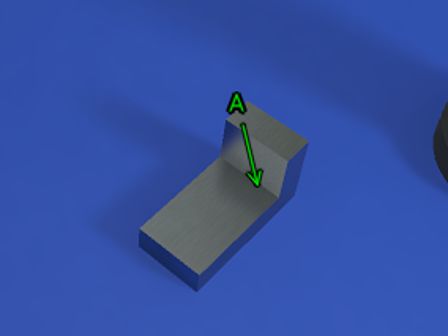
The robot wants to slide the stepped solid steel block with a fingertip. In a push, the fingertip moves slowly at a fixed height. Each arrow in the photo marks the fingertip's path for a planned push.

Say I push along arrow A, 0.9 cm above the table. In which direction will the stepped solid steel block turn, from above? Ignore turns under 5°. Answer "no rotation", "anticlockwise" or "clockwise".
clockwise
